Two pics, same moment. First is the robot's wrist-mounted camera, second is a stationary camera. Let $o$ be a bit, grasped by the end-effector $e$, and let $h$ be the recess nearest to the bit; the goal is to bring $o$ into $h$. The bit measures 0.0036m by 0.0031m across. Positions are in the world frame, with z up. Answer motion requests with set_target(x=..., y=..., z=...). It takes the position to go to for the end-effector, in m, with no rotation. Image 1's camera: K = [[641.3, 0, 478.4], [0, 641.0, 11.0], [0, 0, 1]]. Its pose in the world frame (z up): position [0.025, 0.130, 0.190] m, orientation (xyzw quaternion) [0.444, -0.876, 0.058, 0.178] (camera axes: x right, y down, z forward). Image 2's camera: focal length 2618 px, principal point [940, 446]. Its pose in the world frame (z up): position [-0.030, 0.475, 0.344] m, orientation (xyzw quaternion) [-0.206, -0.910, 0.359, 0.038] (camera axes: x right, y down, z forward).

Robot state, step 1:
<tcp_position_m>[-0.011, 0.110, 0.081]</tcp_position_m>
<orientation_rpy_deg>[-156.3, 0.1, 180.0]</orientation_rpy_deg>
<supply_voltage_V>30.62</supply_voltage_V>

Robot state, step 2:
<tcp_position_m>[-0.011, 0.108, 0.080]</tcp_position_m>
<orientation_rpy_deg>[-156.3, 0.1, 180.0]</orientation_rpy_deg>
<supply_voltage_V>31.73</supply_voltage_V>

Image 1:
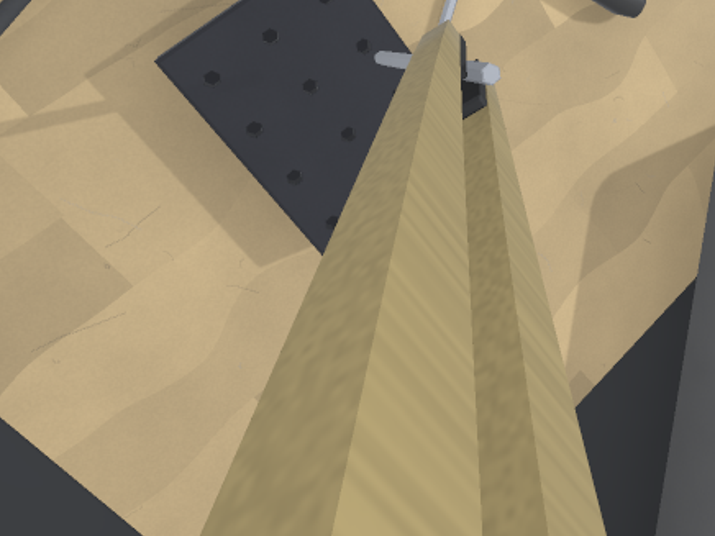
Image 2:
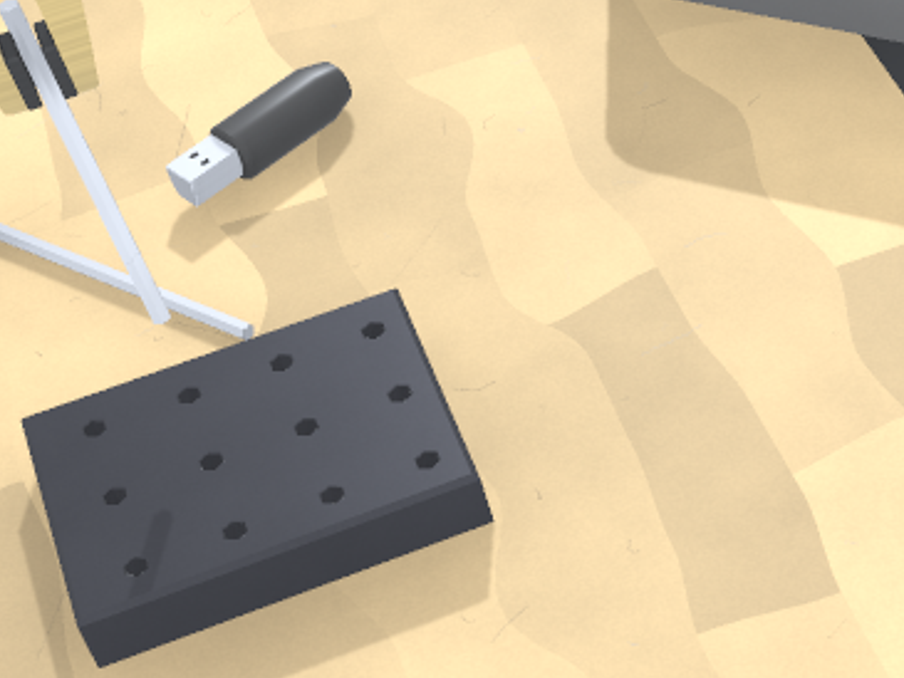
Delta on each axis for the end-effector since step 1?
[0.000, -0.002, -0.001]
